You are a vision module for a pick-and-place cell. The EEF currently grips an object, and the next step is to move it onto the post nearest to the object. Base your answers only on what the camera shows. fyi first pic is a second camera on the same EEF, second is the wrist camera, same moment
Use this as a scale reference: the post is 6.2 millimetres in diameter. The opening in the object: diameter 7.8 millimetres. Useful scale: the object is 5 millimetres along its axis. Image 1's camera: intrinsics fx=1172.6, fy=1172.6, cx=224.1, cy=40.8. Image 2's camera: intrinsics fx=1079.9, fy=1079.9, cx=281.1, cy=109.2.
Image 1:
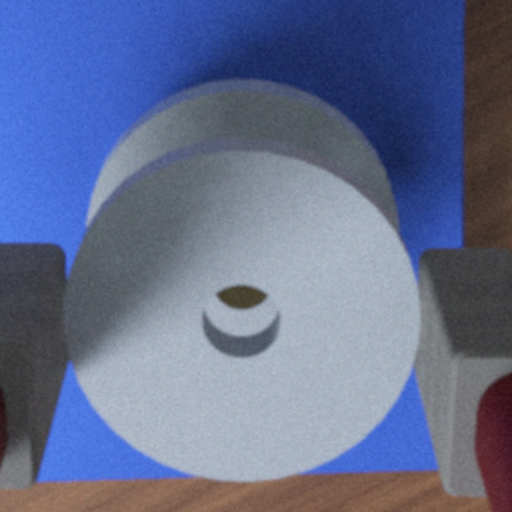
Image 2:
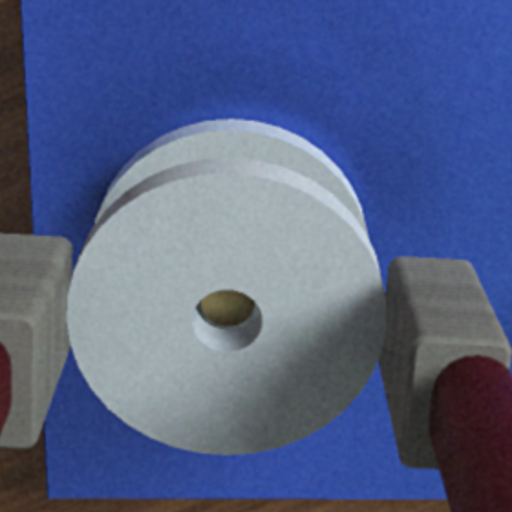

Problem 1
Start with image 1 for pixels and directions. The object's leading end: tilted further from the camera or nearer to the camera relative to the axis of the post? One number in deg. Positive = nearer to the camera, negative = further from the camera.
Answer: -2
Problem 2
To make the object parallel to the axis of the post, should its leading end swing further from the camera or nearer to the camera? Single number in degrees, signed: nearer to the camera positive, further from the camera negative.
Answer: 2
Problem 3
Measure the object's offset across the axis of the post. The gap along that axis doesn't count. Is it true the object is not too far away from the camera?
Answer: No
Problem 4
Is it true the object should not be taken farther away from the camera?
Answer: Yes
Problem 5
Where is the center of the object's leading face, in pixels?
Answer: (241, 301)
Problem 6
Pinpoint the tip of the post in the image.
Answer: (242, 282)
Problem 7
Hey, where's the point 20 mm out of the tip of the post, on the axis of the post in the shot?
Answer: (241, 385)
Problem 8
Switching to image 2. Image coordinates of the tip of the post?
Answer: (228, 302)
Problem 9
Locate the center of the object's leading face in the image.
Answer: (228, 299)
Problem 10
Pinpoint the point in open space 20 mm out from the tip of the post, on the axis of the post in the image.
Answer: (222, 397)
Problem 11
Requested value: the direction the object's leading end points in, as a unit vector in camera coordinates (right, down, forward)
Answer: [-0.02, -0.33, 0.94]
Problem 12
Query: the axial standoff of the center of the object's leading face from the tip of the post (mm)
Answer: 2 mm
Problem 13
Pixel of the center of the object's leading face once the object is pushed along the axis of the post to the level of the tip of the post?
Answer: (229, 292)
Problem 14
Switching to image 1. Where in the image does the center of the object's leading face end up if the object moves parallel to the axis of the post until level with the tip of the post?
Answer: (241, 293)
